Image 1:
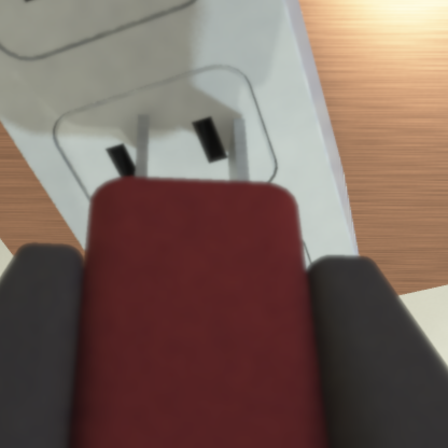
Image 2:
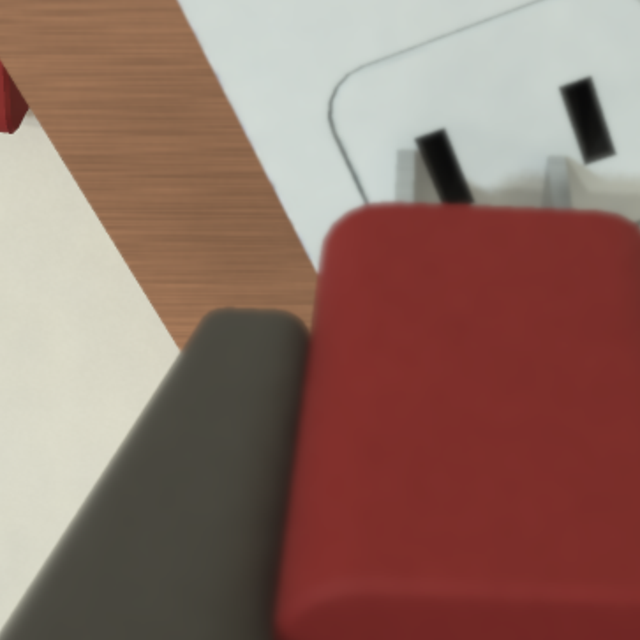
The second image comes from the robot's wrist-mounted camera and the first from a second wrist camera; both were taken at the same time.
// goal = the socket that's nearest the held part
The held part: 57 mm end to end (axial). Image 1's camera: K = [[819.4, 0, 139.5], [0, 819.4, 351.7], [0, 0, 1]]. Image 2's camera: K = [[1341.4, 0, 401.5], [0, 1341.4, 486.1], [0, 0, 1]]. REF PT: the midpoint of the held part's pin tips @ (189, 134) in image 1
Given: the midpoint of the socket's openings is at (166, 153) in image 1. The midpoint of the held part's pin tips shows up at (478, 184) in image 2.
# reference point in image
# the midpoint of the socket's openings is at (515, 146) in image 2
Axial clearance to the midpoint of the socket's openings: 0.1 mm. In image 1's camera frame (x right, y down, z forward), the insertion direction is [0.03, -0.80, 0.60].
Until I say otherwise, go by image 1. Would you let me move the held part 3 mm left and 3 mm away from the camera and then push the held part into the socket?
No. Turn the held part 24° counterclockwise, as seen from its rear end. Then make that move, and push it straight in.
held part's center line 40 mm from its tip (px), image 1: (192, 374)
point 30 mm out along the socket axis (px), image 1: (164, 320)
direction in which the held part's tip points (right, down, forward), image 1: [0.03, -0.80, 0.60]
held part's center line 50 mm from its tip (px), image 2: (497, 608)
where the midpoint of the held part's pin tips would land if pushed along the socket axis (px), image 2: (478, 183)
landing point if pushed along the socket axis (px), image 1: (189, 133)
